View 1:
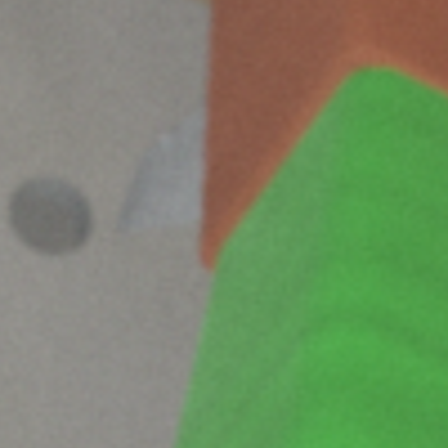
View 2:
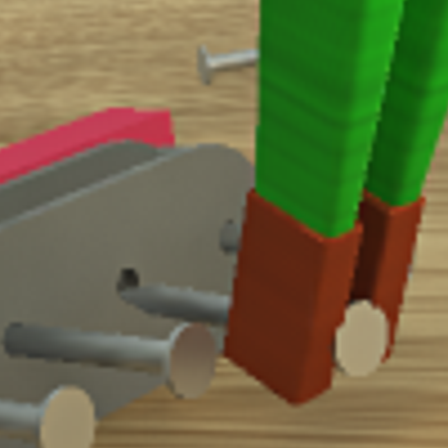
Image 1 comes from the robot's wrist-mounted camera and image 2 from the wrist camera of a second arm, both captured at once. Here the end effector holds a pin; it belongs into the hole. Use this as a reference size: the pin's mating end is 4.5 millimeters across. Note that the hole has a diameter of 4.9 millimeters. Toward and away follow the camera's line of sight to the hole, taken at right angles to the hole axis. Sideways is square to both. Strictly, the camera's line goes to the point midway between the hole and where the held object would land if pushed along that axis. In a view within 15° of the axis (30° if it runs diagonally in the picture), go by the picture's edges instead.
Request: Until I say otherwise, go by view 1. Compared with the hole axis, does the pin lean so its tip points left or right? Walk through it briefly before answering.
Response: Tip at (121, 228)
10 mm back along its center line: (197, 163)
If it were straight, that would be at (170, 149)
The difference has a component of 30.4 px right
At about 18.51 px/mm, that's 30.4 / 18.51 = 1.6 mm
Its rear end leans asin(1.6 / 10) = 9° that way, so its tip points left
Answer: left
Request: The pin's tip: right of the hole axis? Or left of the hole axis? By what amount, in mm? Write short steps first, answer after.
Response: Tip at (121, 228), hole at (50, 215)
Gap along the axis ≈ 1.9 mm
Pushed straight in, it lands at (112, 242)
Its miss has a component of 66.8 px right
Scale that way ≈ 17.63 px/mm
Offset = 66.8 / 17.63 = 3.8 mm
Answer: 3.8 mm right
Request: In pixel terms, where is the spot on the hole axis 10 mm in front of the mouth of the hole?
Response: (96, 137)
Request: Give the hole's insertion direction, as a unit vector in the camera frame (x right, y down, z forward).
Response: [-0.26, 0.60, 0.76]
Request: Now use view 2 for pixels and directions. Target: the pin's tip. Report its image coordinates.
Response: (121, 293)
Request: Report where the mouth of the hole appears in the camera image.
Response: (128, 285)
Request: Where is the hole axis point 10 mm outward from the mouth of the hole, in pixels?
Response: (182, 290)
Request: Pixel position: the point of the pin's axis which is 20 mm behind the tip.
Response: (217, 311)
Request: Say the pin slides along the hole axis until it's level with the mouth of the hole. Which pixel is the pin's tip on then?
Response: (111, 292)
